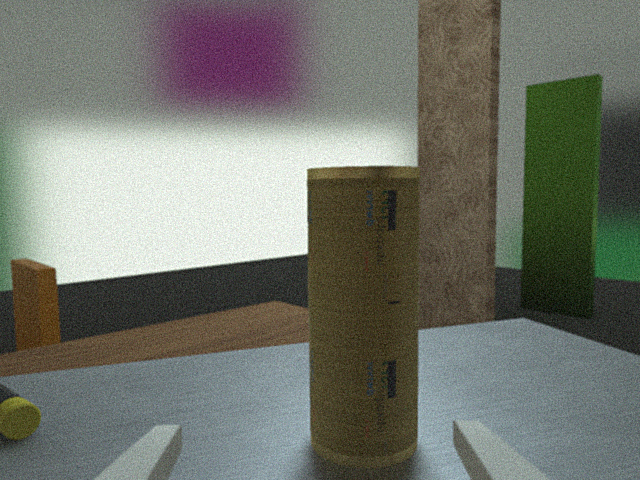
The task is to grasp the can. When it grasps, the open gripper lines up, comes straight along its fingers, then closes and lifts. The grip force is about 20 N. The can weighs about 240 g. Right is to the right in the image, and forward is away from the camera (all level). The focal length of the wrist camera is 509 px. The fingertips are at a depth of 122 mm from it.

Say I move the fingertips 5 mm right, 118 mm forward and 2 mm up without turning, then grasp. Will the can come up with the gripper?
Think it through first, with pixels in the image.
Open fingertips: (260, 312) and (398, 310)
Their height above the table: 67 mm
Way in: a finger hits the can at (403, 311).
Answer: No

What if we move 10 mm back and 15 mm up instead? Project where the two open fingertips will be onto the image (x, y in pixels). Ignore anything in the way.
(167, 390) and (465, 386)

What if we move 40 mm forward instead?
(216, 375) and (420, 372)
